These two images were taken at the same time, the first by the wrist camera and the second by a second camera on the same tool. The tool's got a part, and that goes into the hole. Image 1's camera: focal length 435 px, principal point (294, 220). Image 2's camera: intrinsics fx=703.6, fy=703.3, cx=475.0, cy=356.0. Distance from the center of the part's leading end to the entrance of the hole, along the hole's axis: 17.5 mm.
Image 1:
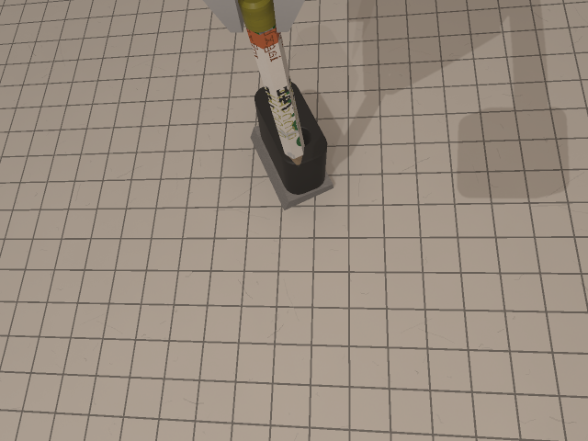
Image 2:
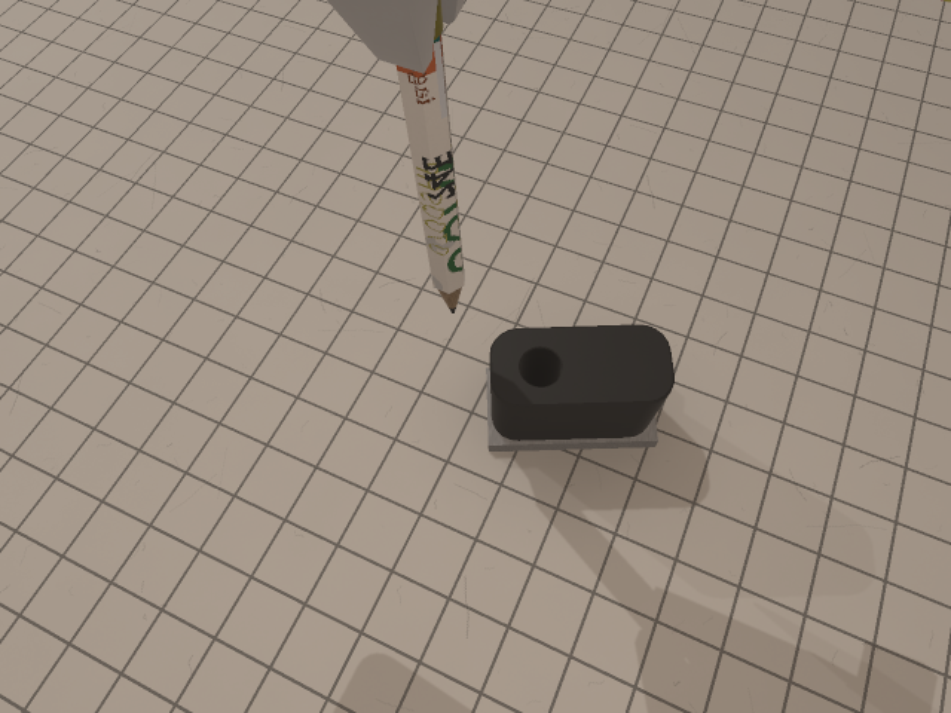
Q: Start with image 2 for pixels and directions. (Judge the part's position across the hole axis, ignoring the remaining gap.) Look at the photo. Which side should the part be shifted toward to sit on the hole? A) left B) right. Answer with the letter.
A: B

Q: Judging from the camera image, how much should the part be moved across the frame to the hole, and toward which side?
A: 26 mm toward the right

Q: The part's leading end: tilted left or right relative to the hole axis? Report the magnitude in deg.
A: right, 0.7°

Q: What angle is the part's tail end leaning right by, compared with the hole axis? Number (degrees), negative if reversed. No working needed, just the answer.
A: -0.7

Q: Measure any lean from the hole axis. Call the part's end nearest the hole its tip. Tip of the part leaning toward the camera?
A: Yes

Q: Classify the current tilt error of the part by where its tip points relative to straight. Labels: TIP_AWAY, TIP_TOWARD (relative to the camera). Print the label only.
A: TIP_TOWARD

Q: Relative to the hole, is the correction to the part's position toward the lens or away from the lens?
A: Toward the lens

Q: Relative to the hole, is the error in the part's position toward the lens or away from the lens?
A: Away from the lens

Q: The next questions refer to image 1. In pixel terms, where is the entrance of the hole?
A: (299, 136)

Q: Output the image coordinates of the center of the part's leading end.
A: (299, 166)

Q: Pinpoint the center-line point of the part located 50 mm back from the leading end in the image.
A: (283, 107)

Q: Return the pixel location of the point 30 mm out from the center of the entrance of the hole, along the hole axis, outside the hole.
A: (298, 102)

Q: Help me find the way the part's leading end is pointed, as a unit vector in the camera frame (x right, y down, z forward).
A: [0.13, 0.33, 0.93]

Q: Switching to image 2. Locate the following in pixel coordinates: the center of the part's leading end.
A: (453, 312)

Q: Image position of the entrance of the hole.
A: (540, 366)

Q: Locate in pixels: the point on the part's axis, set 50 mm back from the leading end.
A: (438, 196)

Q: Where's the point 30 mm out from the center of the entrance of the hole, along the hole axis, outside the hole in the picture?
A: (546, 325)

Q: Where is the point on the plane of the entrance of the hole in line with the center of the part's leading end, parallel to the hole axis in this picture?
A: (456, 336)

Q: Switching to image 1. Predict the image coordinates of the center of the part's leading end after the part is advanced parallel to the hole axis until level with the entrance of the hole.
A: (299, 182)

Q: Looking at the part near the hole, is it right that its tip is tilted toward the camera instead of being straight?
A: No

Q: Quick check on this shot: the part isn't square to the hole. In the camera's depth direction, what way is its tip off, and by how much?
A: Away from the camera, 2.8°
